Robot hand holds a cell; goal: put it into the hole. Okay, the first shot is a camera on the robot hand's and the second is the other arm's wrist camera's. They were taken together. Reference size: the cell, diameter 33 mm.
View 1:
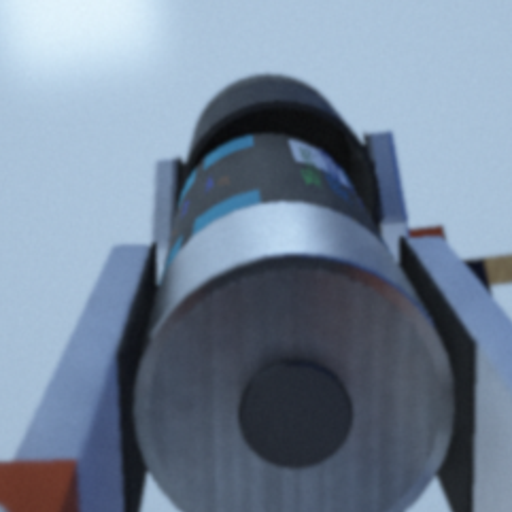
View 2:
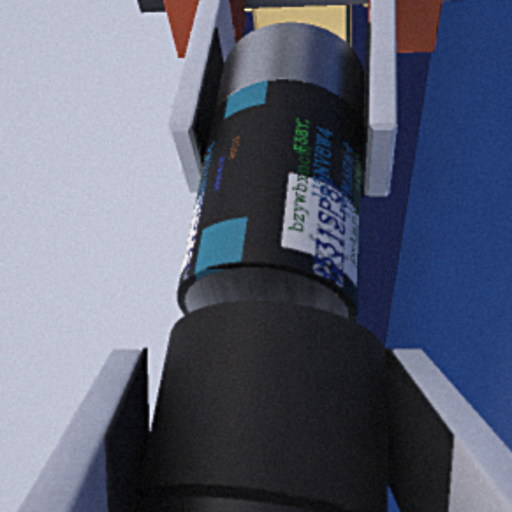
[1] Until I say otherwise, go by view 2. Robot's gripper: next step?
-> Move the cell 3 mm right and 2 mm to the far side. Then slide it straight in.
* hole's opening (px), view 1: [279, 199]
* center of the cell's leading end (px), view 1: [268, 222]
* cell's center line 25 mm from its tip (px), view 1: [275, 274]
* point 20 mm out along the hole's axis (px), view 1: [286, 234]
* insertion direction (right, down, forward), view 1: [-0.01, -0.13, 0.99]
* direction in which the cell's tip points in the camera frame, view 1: [-0.01, -0.13, 0.99]
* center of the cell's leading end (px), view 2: [265, 312]
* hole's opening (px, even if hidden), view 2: [276, 353]
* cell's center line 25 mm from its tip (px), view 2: [278, 203]
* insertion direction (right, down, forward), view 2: [-0.13, 0.84, -0.52]
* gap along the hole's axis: 7 mm
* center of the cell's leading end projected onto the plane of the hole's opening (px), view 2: [261, 347]
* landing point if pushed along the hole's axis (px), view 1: [266, 211]
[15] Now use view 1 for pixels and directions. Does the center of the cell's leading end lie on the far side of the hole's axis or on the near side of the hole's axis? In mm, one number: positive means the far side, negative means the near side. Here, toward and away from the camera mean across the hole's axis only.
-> 2
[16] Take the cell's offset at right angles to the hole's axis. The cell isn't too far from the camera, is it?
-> Yes, it is.
